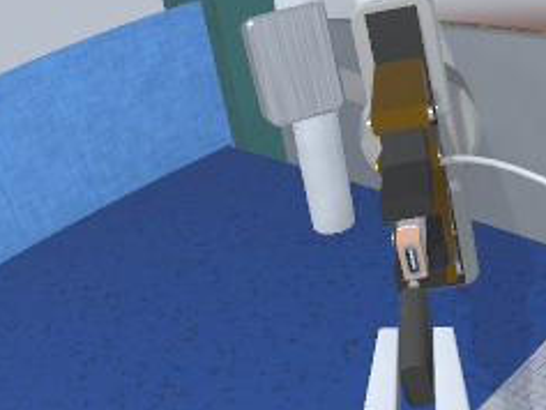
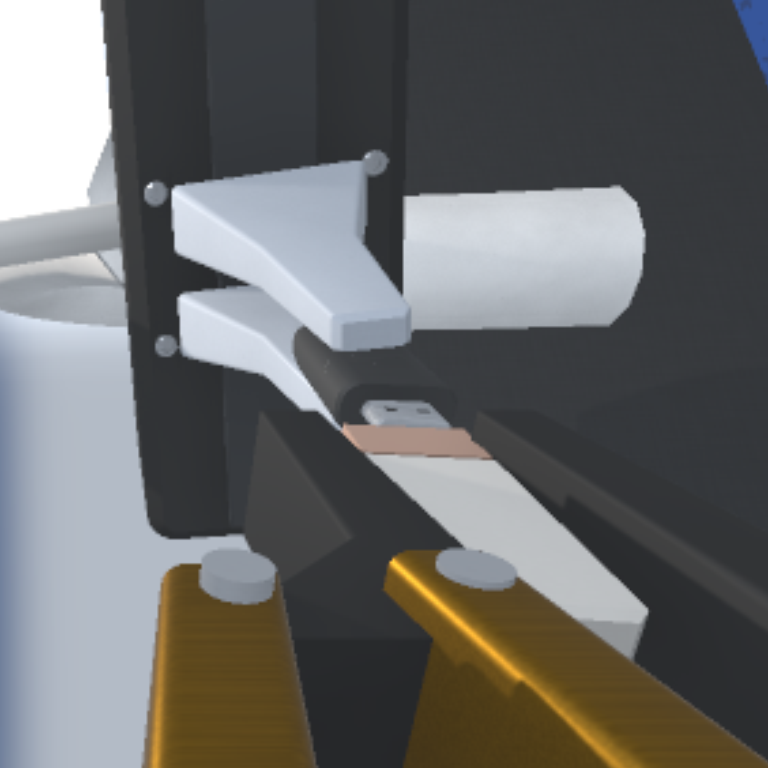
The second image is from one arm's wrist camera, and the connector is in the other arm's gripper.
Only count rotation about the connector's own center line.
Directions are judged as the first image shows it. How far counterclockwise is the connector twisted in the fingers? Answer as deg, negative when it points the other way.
9

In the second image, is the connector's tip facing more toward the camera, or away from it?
toward

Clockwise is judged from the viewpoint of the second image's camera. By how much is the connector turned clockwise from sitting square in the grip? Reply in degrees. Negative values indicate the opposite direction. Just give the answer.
9

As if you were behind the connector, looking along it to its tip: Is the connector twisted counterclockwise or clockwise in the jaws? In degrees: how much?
counterclockwise, 9 degrees
